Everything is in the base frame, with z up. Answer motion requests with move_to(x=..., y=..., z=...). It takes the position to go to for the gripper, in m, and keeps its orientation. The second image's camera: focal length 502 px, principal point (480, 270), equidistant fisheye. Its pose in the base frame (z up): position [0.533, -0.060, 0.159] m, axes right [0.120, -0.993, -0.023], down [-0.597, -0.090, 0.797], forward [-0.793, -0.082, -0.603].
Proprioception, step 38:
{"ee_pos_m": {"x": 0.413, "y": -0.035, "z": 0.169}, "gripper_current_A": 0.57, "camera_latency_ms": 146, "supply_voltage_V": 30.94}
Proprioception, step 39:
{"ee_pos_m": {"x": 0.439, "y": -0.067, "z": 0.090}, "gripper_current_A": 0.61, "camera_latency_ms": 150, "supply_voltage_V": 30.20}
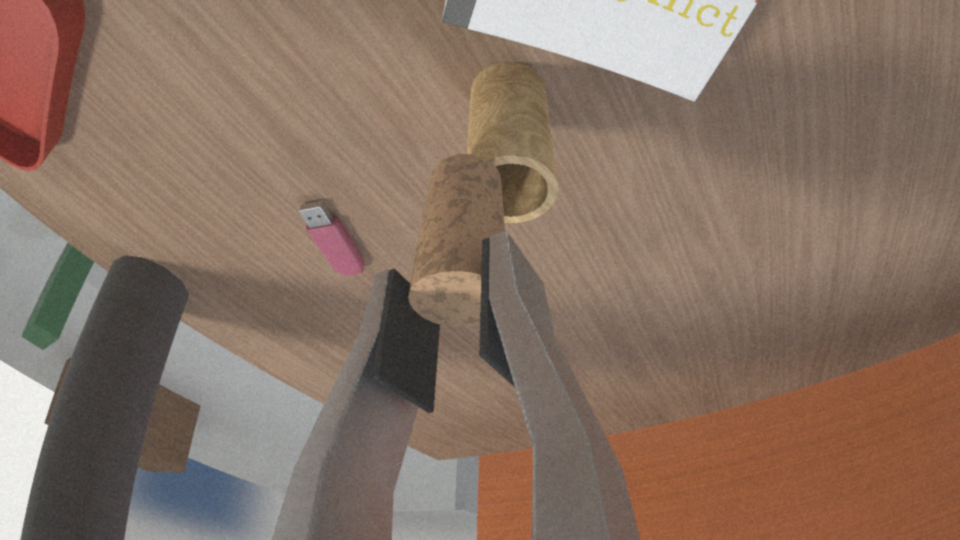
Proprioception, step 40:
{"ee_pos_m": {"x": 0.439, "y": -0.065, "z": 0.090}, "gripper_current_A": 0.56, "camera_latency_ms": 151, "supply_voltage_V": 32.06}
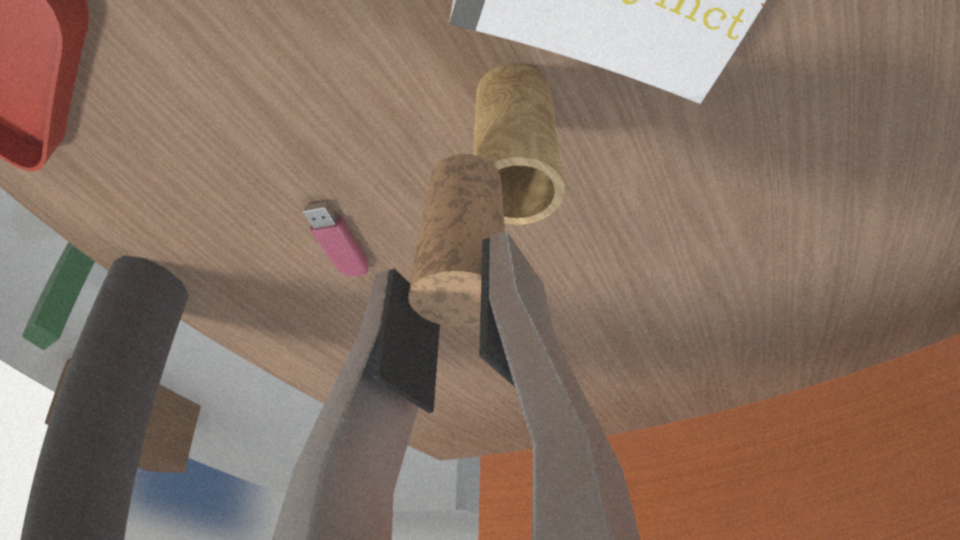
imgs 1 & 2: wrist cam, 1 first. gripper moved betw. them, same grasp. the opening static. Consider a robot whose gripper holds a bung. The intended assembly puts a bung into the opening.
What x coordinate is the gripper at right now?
0.439
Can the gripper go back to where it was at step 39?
move_to(x=0.439, y=-0.067, z=0.090)
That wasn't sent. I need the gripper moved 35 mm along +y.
move_to(x=0.439, y=-0.030, z=0.090)
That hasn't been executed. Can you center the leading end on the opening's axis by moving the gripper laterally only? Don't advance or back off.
move_to(x=0.433, y=-0.081, z=0.090)
